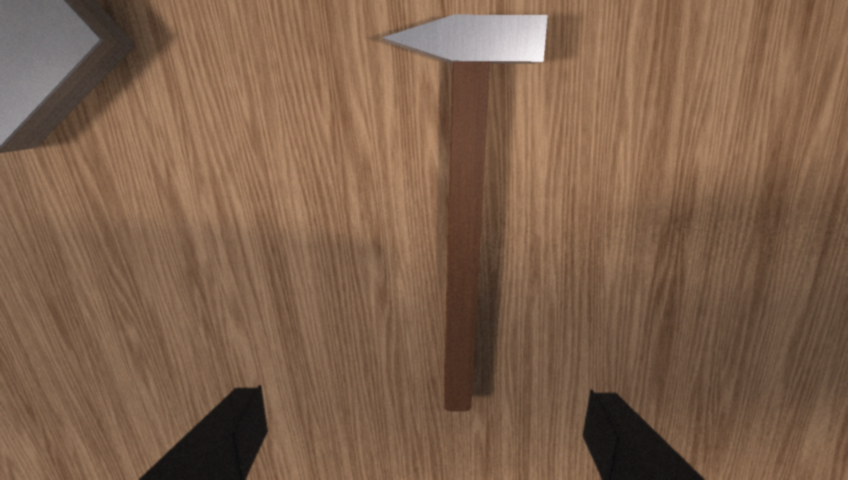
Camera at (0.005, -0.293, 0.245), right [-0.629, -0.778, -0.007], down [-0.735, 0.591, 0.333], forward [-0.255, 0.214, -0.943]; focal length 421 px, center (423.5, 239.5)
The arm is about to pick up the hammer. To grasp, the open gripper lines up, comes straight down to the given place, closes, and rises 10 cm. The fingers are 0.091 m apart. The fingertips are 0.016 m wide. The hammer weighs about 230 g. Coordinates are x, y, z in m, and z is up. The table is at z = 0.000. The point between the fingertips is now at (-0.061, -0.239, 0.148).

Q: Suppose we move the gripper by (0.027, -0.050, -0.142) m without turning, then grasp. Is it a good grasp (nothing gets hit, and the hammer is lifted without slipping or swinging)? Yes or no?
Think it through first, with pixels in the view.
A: Open fingertips: (384, 152) and (546, 154)
Their height above the table: 0.006 m
Way in: clear.
The fingers overlap it by 0.009 m from their tips.
Width at the pads: 0.017 m
Once gripped, the pads press on it head-on.
Weight: about 230 g
Center of mass: (474, 79), 0.039 m horizontally from the middle of where it's gripped
The pads can hold that.
Answer: Yes

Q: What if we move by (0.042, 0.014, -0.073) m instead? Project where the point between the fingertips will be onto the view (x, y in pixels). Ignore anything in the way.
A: (337, 243)

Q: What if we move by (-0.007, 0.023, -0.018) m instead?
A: (384, 420)

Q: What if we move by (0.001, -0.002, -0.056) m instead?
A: (428, 309)
